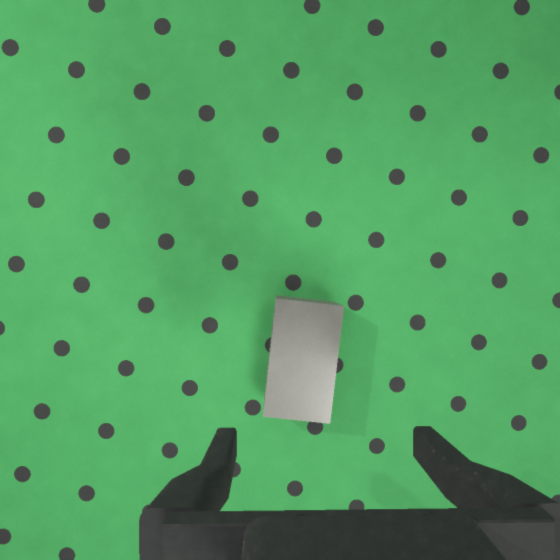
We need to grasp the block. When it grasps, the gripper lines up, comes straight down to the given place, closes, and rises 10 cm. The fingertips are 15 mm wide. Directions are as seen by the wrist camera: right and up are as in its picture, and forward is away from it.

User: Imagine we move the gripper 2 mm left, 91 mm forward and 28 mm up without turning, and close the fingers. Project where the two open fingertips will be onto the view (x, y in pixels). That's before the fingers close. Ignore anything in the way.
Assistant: [249, 344] and [362, 344]

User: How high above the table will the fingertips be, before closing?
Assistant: 7 mm

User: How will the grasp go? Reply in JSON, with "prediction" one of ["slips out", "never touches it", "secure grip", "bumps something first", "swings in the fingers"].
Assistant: {"prediction": "secure grip"}
